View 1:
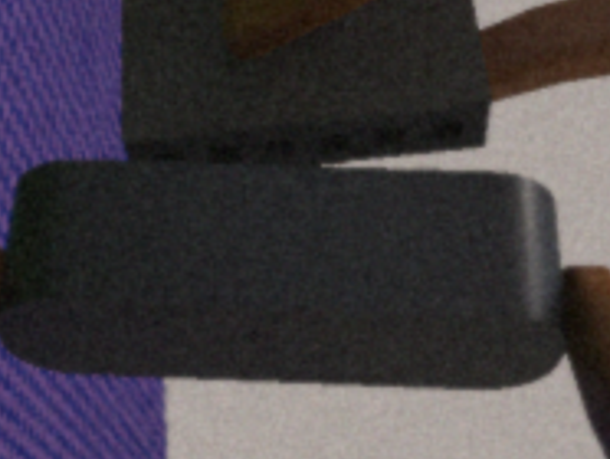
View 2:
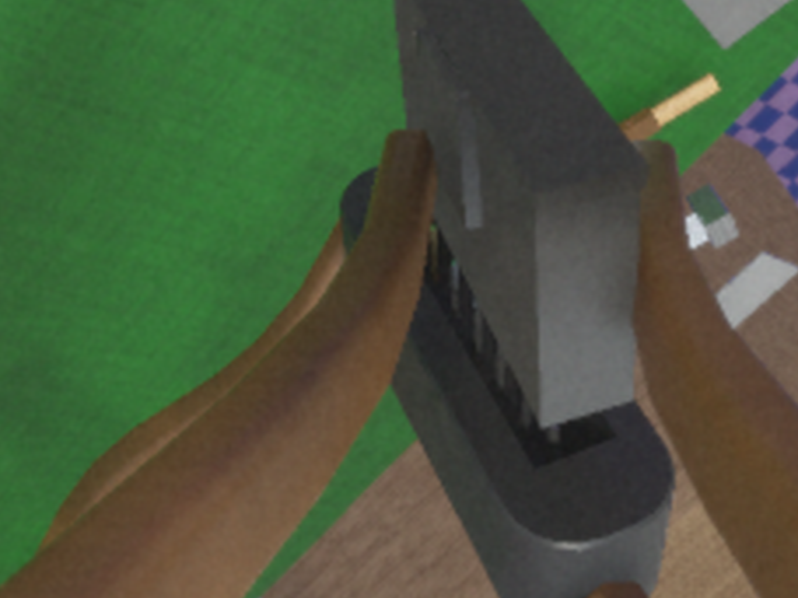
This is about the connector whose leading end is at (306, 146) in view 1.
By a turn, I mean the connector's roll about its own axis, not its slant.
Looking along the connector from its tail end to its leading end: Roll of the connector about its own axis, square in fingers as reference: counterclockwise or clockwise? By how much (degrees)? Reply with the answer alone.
counterclockwise, 22°
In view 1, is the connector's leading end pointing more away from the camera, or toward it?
toward
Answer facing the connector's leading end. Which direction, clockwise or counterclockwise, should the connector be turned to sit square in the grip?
counterclockwise
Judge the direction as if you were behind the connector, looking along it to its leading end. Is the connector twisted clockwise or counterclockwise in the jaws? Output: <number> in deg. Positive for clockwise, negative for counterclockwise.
-22
